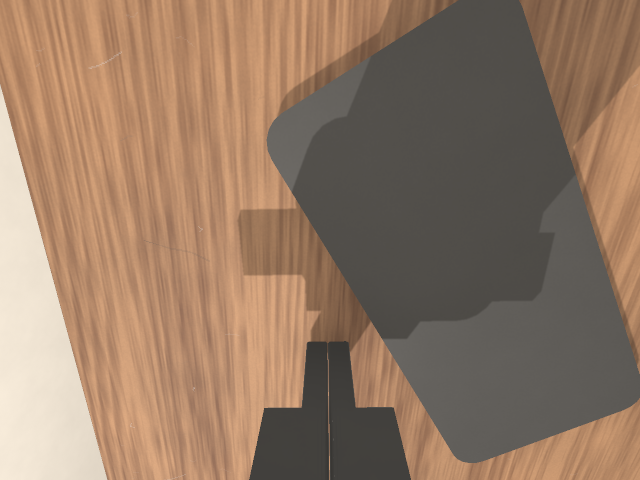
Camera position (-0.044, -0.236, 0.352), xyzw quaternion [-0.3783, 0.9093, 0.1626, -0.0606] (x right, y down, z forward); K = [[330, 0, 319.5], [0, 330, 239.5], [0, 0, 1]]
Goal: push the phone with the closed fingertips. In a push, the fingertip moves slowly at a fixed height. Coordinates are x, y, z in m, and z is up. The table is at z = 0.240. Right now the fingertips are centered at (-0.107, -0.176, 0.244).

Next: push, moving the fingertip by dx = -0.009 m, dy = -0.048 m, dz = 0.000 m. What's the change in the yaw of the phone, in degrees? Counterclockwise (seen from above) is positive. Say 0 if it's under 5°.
0

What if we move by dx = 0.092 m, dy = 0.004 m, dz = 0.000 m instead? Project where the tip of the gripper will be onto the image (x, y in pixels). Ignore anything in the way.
(126, 197)
